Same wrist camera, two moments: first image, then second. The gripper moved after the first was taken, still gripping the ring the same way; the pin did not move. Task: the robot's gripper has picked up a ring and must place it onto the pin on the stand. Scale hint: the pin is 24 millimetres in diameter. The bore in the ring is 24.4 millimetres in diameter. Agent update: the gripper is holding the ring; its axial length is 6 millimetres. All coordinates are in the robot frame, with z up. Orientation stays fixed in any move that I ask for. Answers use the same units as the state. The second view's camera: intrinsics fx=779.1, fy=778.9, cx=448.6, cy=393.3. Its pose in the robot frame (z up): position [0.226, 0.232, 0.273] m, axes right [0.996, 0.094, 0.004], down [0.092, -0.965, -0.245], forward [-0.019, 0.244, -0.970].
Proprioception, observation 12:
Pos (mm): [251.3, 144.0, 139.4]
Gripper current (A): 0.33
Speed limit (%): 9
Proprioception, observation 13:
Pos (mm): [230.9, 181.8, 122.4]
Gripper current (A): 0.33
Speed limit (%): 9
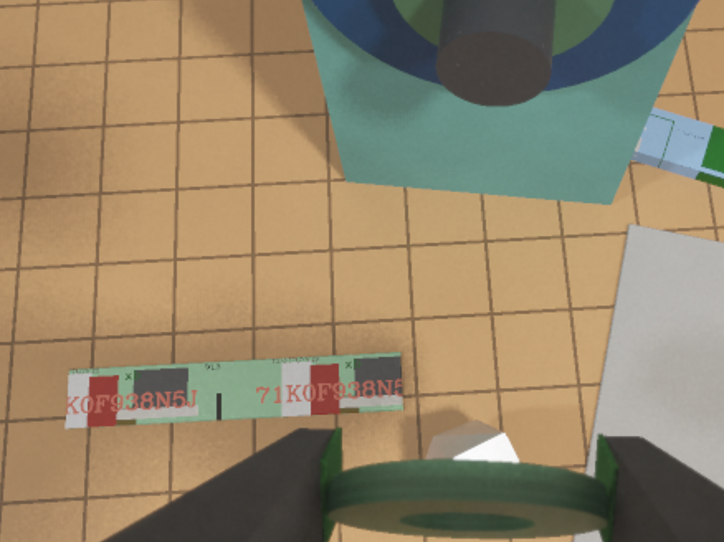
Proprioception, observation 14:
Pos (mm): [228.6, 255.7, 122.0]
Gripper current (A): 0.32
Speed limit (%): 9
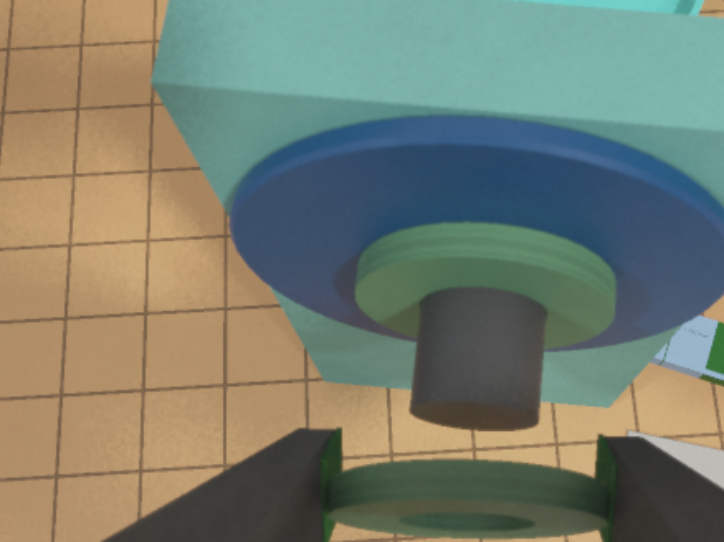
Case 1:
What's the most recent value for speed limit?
9%

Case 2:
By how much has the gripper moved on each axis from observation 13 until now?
[-2.3, 73.9, -0.4]
